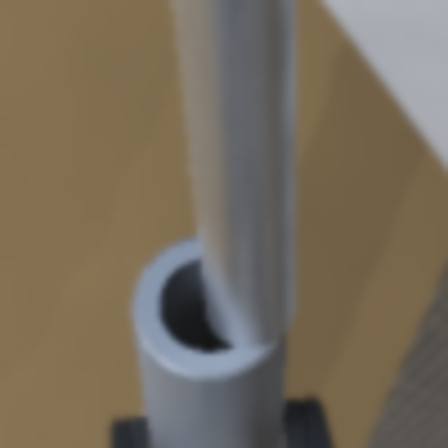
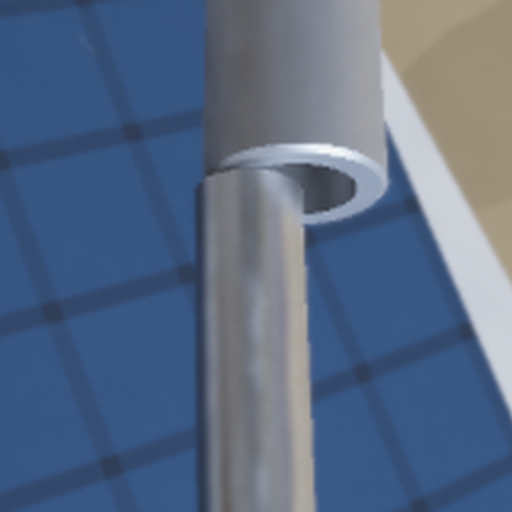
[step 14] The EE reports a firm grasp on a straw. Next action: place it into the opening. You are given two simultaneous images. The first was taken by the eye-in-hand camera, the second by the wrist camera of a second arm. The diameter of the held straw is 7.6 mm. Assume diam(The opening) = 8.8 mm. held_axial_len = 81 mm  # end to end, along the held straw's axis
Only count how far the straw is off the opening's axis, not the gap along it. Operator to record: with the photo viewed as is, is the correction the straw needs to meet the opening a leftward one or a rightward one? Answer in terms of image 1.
Leftward
